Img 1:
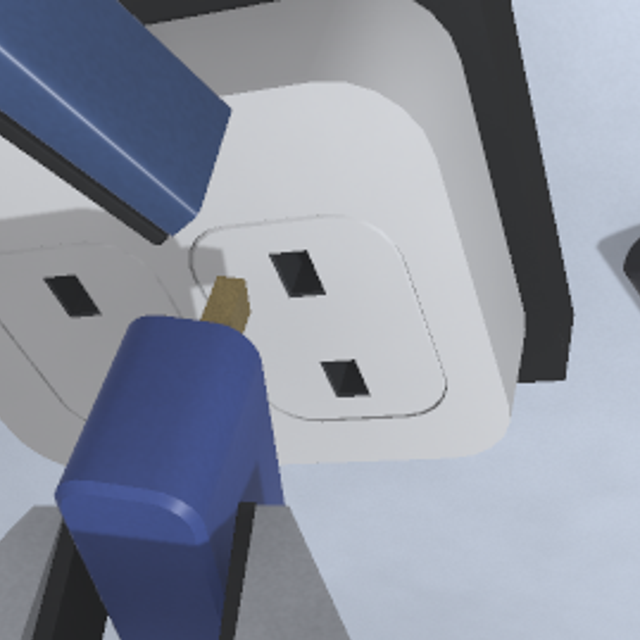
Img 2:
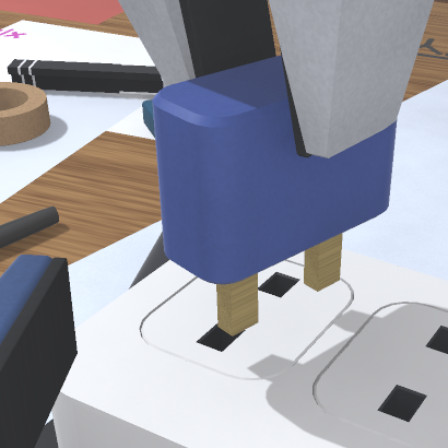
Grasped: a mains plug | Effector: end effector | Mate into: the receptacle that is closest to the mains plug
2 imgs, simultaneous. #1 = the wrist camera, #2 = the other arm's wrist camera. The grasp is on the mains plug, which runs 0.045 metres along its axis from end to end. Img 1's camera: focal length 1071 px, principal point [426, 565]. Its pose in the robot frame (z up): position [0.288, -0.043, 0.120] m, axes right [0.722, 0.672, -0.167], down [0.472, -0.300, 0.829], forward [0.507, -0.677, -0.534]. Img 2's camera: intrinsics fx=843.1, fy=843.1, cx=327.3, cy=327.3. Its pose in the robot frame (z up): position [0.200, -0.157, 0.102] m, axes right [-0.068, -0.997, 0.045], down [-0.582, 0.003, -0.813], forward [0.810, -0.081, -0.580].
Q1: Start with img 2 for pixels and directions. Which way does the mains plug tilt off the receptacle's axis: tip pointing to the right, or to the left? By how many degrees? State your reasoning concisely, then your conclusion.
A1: Tip at [281, 304]
30 mm back along its center line: [283, 159]
If it were straight, that would be at [283, 159]
The difference has a component of 0.0 px to the left
At about 5.83 px/mm, that's 0.0 / 5.83 = 0.0 mm
Its back end leans asin(0.0 / 30) = 0° that way
Answer: 0 degrees

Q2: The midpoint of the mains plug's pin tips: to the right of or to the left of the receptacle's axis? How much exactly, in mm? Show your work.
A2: Tip at [281, 304], receptacle at [251, 309]
Gap along the axis ≈ 6.9 mm
Pushed straight in, it lands at [281, 333]
Its miss has a component of 30.1 px to the right
Scale that way ≈ 4.99 px/mm
Offset = 30.1 / 4.99 = 6.0 mm
Answer: right, 6.0 mm

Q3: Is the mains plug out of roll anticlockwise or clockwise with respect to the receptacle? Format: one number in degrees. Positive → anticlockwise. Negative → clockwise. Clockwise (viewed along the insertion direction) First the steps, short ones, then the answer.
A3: Across its tip, its midline runs from [225, 333] to [332, 278]
Matched to the receptacle, that would run from [241, 341] to [316, 271]
So it's rolled about 16° clockwise
Answer: -16

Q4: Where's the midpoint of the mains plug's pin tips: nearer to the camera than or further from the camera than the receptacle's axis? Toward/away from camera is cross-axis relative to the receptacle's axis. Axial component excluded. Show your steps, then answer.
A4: Img 2: tip at [281, 304], receptacle at [251, 309]
Img 1: tip at [245, 346], receptacle at [323, 329]
Let g be the gap along the axis, d the offset away from img 2's camera, and s the offset to the right in img 2
s ≈ 6.0 mm
In img 2 it looks 0.8 mm out along the axis: 0.83 g + 0.56 d - 0.01 s = 0.8
In img 1 it looks -10.3 mm across the axis (right is positive): 0.89 d - 0.45 s = -10.3
Solving: g = 6.8 mm, d = -8.5 mm
Answer: nearer
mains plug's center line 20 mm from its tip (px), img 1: [208, 448]
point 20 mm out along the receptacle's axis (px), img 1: [292, 427]
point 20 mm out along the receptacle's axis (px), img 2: [250, 222]
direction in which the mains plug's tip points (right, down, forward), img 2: [-0.04, 0.81, 0.58]
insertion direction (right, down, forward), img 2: [-0.04, 0.81, 0.58]
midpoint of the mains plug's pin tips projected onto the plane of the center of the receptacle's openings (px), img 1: [256, 314]
